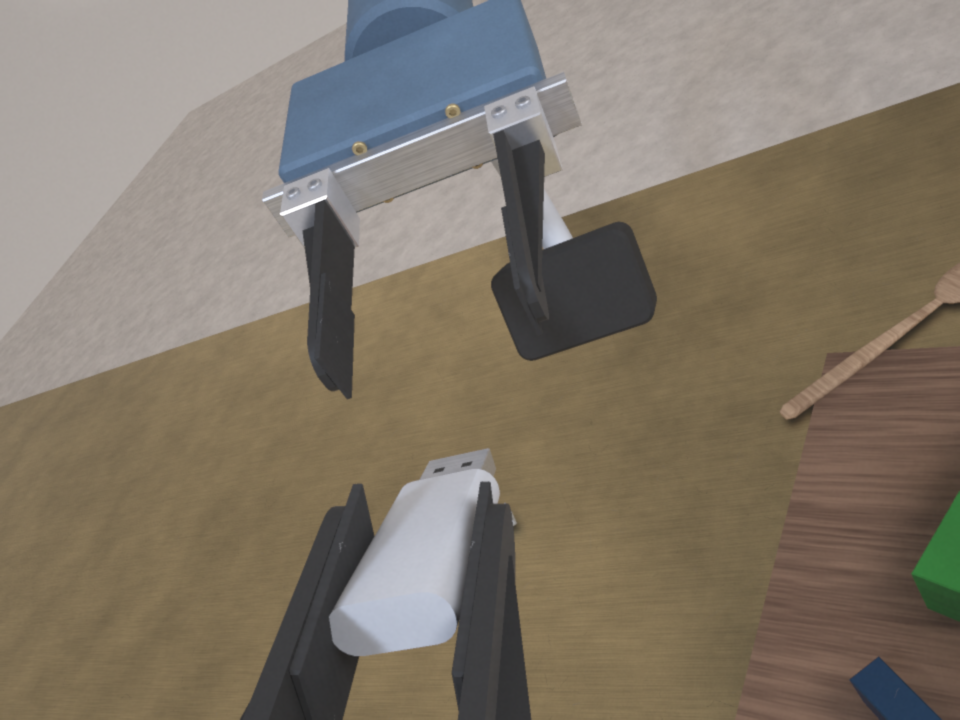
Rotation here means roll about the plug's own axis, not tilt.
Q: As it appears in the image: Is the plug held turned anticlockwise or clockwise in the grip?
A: Anticlockwise
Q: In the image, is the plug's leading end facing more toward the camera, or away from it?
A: Away
